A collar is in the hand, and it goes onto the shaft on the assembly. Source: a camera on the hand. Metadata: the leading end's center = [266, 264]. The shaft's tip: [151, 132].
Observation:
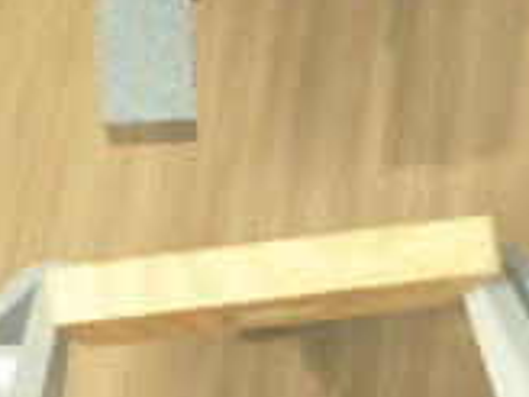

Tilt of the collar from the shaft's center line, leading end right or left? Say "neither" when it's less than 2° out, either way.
left

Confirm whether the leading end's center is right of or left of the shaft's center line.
right

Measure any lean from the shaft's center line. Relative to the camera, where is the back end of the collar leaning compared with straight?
Away from the camera

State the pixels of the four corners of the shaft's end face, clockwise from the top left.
[102, 123], [195, 118], [198, 142], [109, 146]

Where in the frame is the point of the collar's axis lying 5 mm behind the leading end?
[272, 310]

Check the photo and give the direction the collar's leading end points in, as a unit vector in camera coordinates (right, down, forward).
[-0.12, -0.99, 0.04]

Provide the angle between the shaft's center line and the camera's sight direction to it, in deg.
75

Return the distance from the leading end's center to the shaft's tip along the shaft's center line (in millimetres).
15.1

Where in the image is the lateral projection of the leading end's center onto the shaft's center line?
[157, 270]

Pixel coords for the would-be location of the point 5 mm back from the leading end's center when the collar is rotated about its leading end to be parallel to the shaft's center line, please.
[269, 310]

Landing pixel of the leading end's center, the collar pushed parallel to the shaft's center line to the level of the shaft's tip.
[259, 126]
